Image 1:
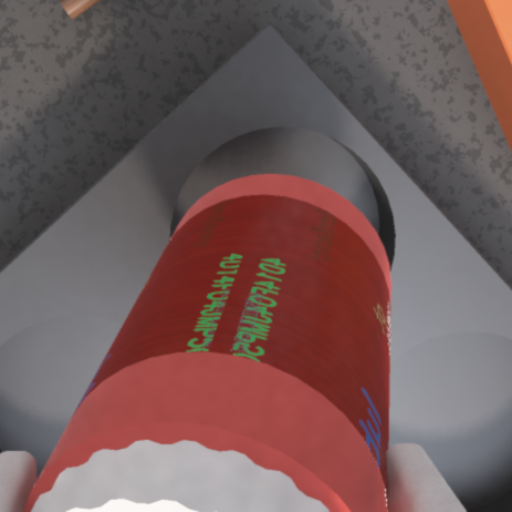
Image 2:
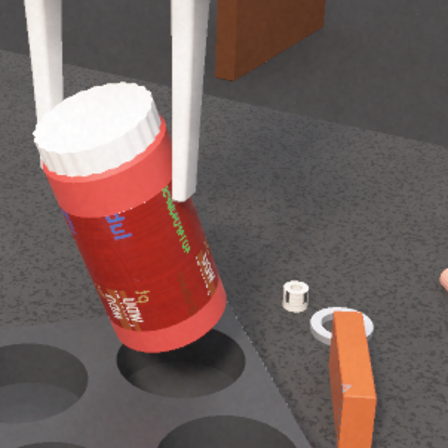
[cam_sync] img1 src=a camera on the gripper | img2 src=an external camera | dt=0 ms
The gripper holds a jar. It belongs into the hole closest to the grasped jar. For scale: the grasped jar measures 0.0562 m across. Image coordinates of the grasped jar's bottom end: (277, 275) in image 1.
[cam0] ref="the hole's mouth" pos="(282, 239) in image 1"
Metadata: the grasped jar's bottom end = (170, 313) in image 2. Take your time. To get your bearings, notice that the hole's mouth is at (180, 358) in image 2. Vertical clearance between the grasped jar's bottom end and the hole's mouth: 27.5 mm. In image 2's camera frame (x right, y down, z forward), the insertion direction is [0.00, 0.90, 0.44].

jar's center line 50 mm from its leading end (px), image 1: (246, 390)
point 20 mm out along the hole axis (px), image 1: (289, 253)
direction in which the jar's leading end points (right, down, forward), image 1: [0.19, -0.30, 0.93]
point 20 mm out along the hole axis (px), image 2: (181, 324)
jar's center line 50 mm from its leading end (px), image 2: (139, 233)
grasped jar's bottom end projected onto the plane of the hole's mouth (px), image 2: (170, 360)
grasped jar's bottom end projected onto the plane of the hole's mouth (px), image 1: (269, 254)
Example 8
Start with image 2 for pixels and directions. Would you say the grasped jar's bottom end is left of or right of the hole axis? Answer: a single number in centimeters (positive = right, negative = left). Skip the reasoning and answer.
-0.51
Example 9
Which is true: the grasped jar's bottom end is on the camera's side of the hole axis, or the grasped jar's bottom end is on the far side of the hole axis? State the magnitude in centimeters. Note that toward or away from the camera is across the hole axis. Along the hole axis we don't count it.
camera's side, 0.20 cm
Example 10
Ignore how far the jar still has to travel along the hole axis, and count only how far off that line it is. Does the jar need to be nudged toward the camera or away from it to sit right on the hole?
Away from it
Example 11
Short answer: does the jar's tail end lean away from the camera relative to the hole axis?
no
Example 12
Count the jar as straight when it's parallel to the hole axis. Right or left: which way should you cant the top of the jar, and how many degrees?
Right, 17 degrees
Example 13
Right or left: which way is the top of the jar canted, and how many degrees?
Left, 17 degrees
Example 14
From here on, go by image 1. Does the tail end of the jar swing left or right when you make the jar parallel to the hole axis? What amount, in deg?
right, 12 degrees
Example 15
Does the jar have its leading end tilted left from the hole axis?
no
